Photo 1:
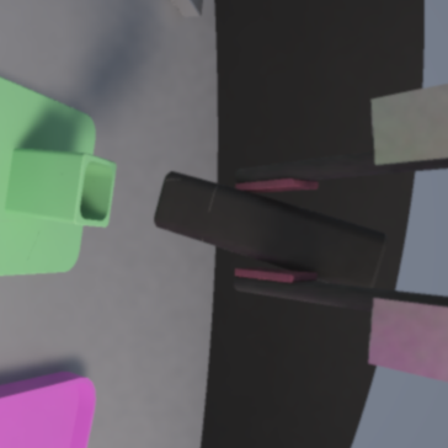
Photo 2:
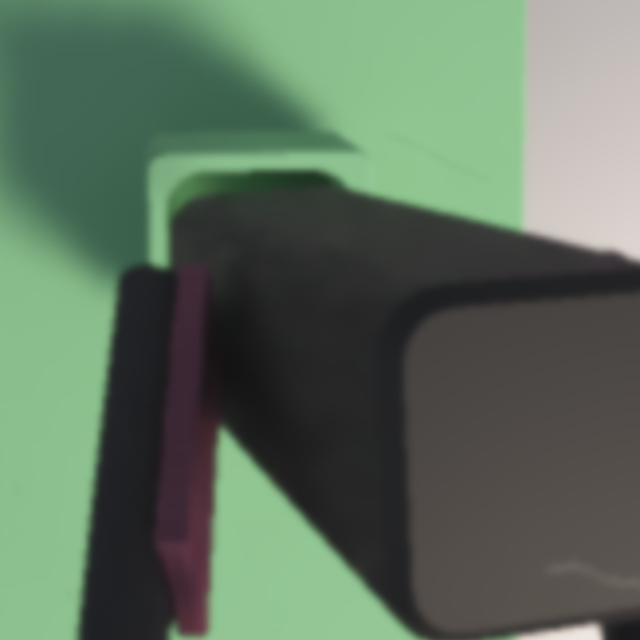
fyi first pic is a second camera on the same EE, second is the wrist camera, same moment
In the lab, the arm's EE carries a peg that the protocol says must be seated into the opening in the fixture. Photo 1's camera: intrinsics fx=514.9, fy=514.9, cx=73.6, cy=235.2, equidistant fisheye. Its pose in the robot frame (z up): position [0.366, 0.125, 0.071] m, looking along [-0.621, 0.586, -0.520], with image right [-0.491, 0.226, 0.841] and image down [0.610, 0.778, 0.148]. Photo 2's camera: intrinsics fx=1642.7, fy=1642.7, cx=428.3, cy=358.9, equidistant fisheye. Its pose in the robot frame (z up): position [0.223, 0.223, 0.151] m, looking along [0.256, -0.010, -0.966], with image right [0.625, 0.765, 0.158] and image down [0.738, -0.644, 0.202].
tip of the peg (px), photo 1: (167,199)
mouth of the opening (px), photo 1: (97,191)
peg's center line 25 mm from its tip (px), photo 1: (243,221)
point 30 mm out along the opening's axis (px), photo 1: (181,202)
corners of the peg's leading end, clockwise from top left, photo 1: (165,172), (181,177), (169,223), (152,223)
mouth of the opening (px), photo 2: (260,263)
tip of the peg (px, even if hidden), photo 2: (271,291)
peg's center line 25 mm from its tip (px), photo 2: (344,333)
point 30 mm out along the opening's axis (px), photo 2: (281,316)
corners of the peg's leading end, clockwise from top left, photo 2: (176,207), (355,195), (363,372), (187,389)
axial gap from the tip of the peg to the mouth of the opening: 24.7 mm
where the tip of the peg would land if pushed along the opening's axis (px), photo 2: (255,251)
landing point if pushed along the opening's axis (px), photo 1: (99,190)
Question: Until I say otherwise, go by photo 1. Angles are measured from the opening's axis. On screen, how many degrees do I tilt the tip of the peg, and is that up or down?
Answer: 8°, down
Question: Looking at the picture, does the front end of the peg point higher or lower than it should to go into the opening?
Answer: higher
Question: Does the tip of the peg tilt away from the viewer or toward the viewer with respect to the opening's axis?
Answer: toward
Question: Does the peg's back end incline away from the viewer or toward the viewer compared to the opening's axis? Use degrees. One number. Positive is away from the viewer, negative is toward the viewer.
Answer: 2
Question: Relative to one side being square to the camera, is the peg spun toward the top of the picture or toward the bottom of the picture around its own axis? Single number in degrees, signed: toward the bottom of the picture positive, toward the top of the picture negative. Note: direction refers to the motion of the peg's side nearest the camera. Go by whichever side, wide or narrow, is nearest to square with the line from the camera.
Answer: 3
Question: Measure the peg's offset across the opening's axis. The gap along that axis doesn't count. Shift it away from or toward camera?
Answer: Toward
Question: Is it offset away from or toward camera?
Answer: Away
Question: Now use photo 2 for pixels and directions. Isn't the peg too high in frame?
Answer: Yes
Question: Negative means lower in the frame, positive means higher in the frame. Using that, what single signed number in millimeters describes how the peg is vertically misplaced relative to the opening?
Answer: +1.2 mm
